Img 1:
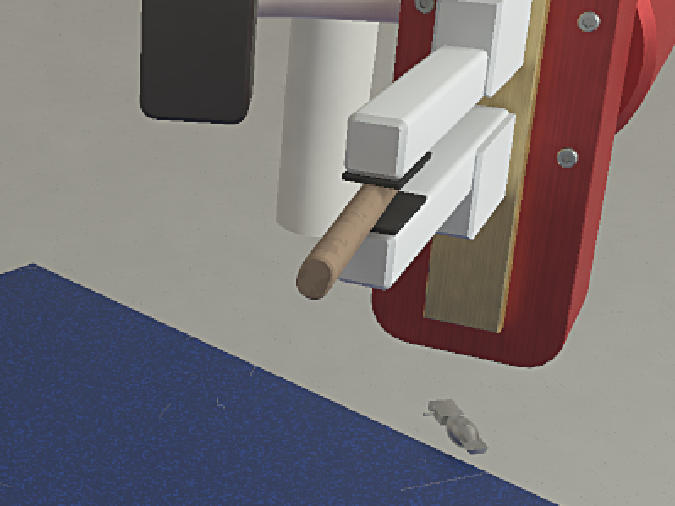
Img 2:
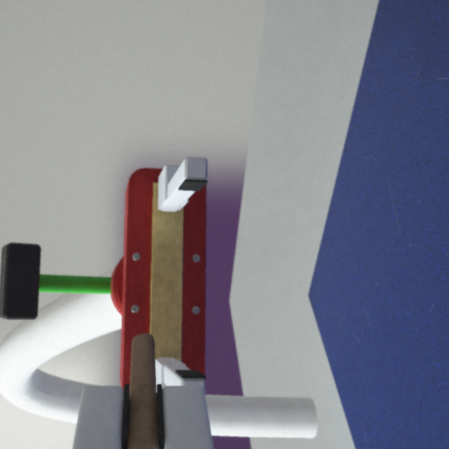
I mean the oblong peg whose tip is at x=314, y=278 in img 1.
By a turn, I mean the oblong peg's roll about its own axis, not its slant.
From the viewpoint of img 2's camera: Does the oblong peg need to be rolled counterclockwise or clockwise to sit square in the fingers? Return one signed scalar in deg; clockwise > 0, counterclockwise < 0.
16
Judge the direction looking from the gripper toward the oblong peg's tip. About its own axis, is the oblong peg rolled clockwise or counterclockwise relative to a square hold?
counterclockwise
